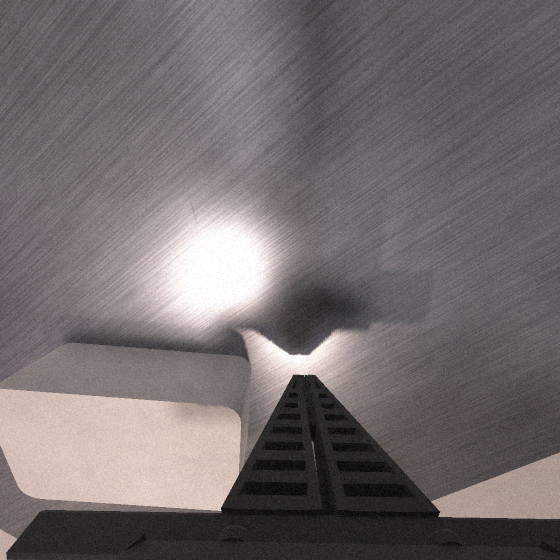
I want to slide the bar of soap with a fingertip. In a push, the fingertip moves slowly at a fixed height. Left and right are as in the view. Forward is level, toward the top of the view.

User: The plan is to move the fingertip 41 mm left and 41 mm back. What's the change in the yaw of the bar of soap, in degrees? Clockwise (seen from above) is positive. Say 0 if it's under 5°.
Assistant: 19

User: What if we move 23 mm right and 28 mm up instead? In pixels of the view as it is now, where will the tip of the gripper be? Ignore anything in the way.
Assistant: [397, 458]
